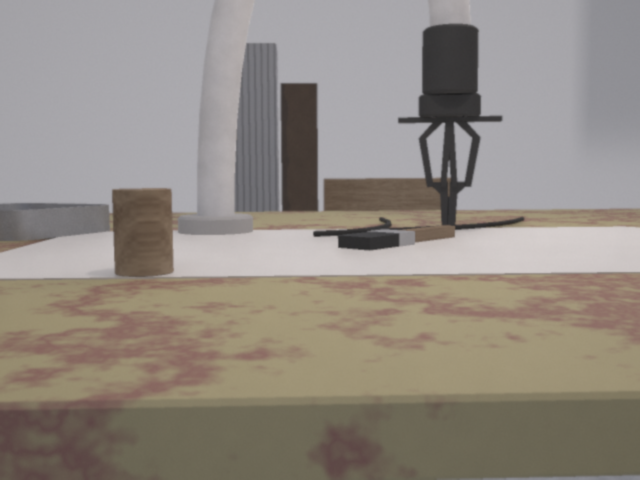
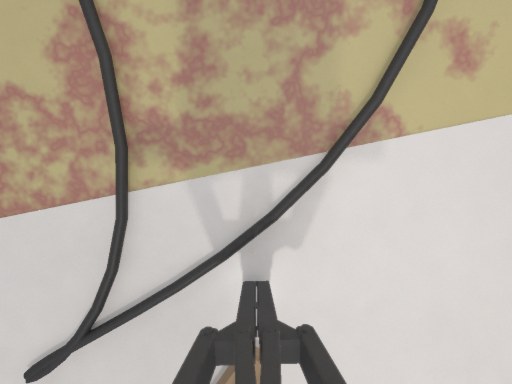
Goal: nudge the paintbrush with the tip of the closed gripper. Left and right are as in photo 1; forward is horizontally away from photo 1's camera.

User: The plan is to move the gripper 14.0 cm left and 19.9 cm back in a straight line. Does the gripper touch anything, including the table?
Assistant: Yes
